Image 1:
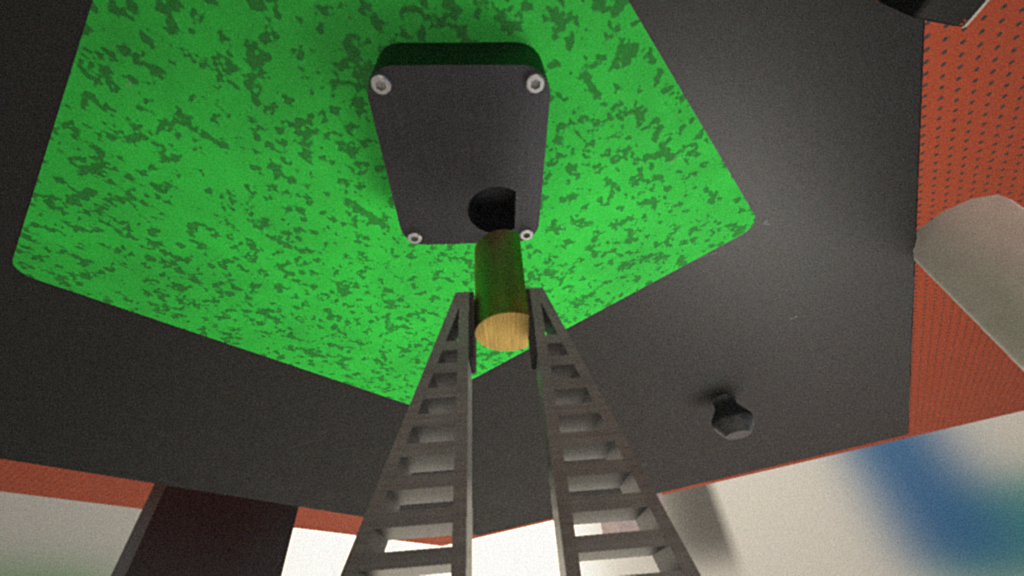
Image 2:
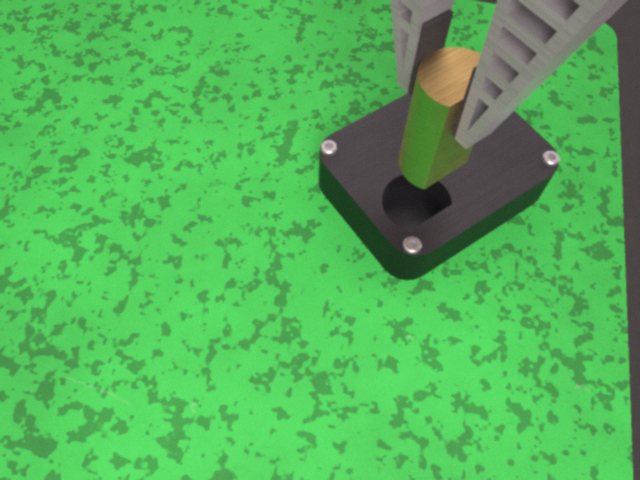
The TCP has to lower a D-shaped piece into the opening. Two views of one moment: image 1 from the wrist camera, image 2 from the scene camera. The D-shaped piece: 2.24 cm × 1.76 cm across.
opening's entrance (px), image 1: (497, 211)
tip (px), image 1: (503, 251)
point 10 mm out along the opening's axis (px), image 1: (498, 226)
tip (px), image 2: (432, 162)
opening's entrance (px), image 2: (416, 201)
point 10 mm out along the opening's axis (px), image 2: (421, 186)
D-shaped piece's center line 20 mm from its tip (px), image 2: (445, 122)
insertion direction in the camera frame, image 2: [-0.02, 0.48, 0.87]
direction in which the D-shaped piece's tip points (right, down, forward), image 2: [-0.02, 0.48, 0.87]
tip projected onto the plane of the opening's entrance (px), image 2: (420, 203)
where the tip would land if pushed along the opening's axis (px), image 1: (500, 210)
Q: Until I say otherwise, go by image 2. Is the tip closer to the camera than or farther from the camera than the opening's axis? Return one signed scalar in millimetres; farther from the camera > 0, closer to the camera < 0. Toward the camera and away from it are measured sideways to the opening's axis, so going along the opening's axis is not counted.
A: -0.5
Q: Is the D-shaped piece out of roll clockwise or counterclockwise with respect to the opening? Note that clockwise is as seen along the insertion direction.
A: counterclockwise
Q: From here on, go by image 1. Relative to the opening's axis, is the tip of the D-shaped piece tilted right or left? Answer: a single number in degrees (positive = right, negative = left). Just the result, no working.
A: 0
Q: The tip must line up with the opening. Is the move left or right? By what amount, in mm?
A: 1.3 mm left
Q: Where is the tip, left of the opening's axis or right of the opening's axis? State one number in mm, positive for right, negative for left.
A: 1.3
